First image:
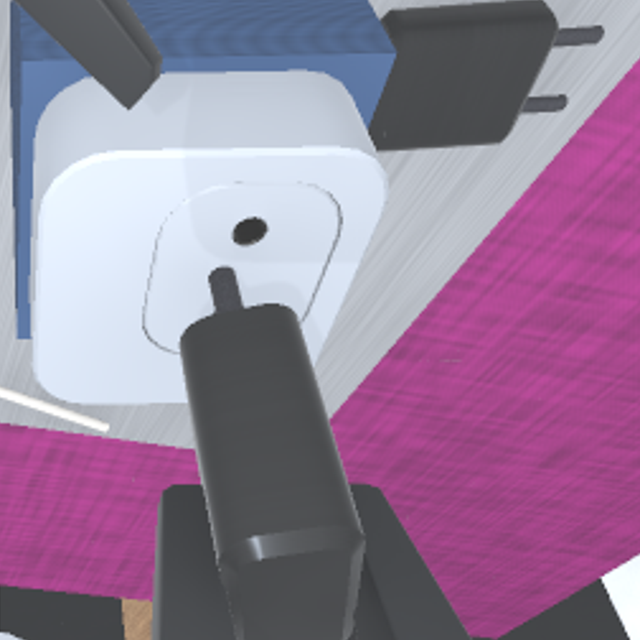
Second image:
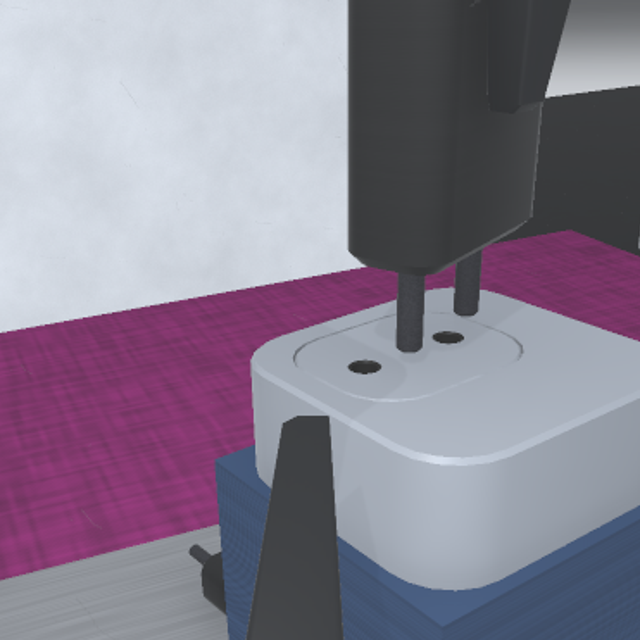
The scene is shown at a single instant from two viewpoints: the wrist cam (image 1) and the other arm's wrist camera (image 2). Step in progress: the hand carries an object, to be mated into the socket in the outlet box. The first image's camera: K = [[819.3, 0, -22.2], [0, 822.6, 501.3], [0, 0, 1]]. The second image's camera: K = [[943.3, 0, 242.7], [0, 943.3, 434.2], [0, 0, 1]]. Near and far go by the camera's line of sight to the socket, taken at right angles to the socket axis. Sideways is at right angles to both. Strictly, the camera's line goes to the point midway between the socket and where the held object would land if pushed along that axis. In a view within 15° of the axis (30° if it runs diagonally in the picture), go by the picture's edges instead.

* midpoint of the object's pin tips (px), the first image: (224, 315)
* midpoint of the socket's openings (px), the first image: (235, 278)
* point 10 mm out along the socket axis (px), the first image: (246, 319)
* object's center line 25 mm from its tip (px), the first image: (250, 425)
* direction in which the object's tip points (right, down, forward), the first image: [0.01, -0.82, 0.57]
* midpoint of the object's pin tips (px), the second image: (438, 330)
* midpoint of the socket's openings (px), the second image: (407, 351)
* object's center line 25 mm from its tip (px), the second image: (445, 184)
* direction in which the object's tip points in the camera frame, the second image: [0.05, 0.88, 0.48]
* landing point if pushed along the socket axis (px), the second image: (437, 344)
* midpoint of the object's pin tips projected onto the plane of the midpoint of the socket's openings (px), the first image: (222, 305)
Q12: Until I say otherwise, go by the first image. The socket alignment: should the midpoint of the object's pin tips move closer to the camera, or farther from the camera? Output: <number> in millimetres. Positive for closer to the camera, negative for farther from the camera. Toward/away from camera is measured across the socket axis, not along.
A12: +5.3
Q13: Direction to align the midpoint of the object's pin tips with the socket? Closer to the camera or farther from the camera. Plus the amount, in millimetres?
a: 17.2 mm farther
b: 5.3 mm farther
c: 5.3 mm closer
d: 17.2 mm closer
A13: c
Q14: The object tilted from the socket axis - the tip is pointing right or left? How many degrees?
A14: 0 deg
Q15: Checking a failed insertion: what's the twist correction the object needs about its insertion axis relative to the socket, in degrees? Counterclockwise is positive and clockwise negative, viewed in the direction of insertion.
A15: -16°
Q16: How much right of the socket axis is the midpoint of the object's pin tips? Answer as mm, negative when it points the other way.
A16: -3.2
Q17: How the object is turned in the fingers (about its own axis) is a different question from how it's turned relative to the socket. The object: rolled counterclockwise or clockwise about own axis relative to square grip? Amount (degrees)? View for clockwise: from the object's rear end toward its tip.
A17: 16 deg counterclockwise
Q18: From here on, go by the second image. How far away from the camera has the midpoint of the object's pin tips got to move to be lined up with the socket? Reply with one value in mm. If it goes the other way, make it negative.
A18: -3.6
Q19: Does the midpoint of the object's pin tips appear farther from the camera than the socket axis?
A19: yes
